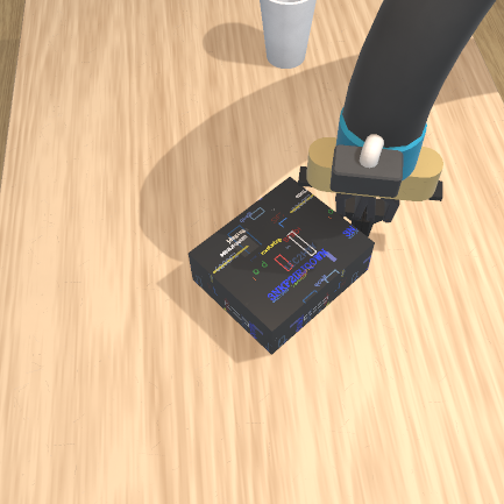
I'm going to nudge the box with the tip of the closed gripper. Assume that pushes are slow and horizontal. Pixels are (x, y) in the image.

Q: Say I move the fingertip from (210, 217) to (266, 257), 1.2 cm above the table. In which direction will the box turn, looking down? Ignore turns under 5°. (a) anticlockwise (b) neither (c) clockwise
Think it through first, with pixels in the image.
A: In the image, it goes mostly right.
The center of mass is at (281, 261). Projected to the push's height, it's at (281, 267).
The push's line passes through the center of mass.
Pushing right, through the center of mass, slides it with almost no turn.
Answer: b
